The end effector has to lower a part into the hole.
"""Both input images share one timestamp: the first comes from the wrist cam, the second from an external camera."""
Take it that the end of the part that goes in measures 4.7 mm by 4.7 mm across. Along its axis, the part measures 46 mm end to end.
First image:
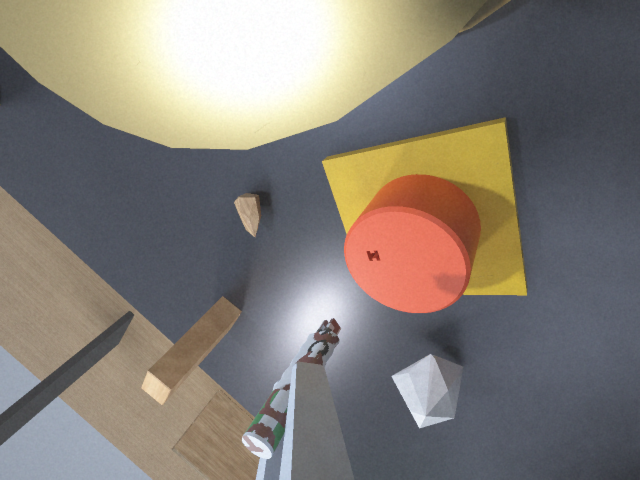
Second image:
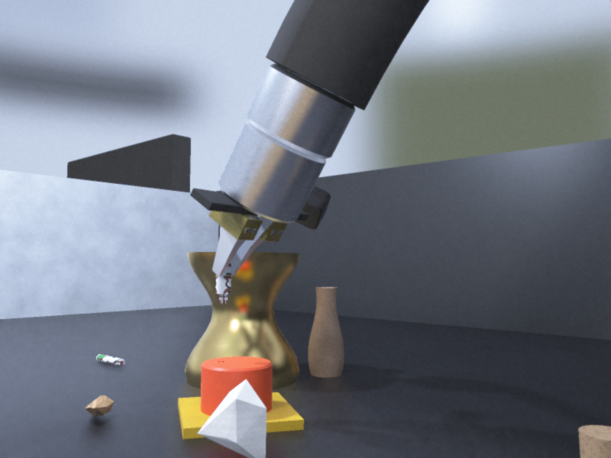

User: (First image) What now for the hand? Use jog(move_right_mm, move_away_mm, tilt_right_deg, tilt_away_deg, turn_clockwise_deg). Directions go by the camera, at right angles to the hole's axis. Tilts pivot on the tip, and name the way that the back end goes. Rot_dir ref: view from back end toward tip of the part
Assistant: jog(-0.3, 1.2, 0, 1, 16)
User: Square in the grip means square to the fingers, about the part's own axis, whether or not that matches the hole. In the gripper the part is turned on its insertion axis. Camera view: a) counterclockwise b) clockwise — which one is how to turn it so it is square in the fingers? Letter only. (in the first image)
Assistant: a
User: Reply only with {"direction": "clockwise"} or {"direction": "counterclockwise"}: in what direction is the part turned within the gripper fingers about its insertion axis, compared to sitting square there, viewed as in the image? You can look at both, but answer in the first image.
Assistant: {"direction": "clockwise"}
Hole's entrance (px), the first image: (373, 255)
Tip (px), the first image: (332, 324)
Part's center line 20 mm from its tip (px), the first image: (305, 368)
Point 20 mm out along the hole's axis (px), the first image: (356, 283)
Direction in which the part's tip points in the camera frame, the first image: [0.44, -0.50, 0.74]
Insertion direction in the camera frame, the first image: [0.44, -0.51, 0.74]
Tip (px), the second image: (223, 303)
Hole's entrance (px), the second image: (221, 361)
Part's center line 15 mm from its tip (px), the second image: (223, 283)
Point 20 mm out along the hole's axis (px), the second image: (221, 334)
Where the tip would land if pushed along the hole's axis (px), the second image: (222, 361)
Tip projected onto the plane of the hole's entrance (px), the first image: (375, 254)
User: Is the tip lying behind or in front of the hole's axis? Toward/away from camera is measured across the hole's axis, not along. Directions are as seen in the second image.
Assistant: Behind
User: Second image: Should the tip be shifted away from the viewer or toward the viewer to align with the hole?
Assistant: Toward
